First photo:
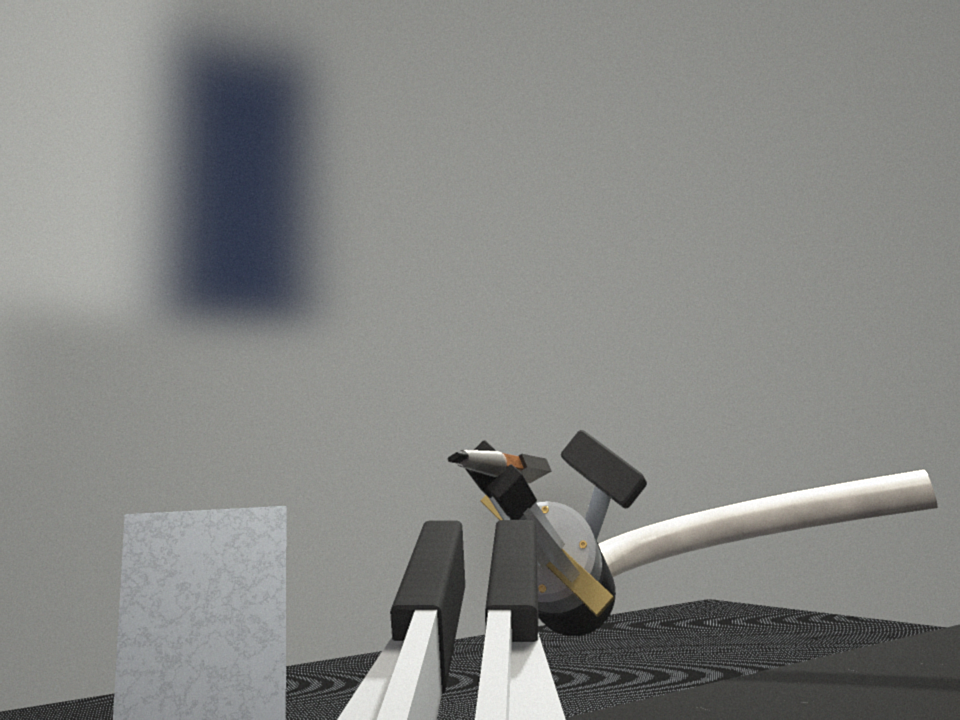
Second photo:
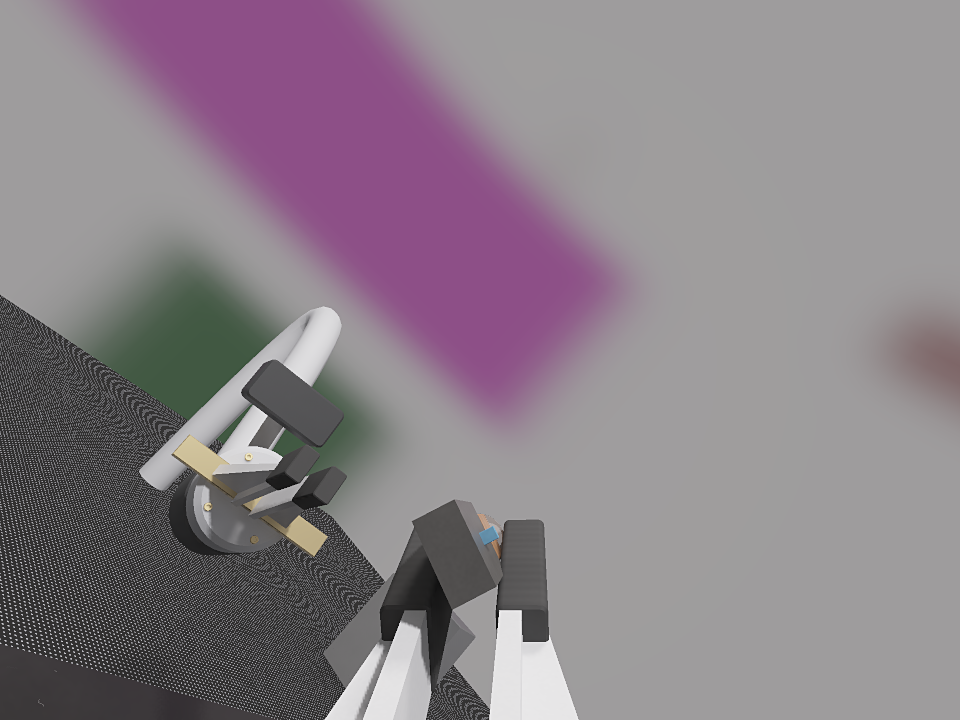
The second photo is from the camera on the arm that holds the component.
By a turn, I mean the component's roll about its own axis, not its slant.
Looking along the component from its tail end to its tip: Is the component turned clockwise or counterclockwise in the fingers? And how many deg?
26.1° counterclockwise
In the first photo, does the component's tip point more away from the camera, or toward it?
toward
